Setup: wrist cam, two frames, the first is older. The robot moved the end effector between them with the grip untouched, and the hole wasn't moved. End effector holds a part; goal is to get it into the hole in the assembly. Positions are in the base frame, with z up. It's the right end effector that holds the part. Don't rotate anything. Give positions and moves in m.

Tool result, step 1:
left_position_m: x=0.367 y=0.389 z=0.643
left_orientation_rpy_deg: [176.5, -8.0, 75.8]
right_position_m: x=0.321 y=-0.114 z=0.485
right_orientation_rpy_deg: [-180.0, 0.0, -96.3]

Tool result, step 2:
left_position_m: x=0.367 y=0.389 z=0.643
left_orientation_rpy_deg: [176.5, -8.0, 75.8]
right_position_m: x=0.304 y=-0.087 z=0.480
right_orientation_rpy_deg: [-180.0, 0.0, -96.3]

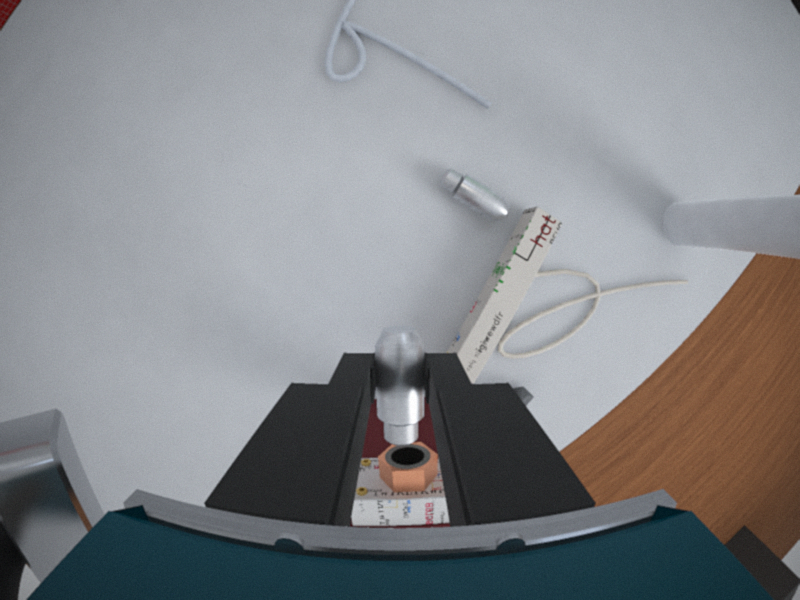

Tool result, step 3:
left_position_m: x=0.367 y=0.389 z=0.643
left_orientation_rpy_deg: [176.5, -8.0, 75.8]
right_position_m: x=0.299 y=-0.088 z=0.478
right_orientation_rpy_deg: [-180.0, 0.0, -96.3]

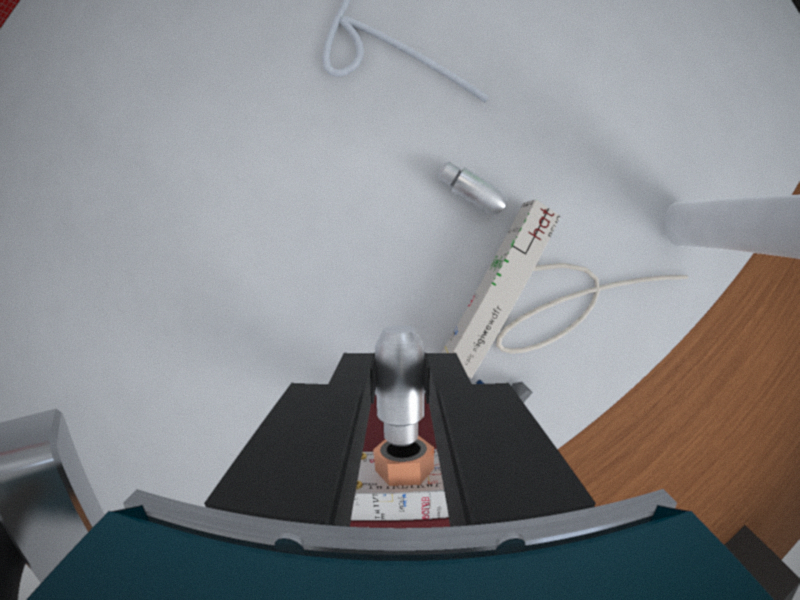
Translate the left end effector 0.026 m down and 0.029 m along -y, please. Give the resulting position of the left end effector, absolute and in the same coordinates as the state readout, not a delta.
x=0.367 y=0.360 z=0.617
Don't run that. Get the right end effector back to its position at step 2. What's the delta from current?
x=0.005 y=0.001 z=0.002
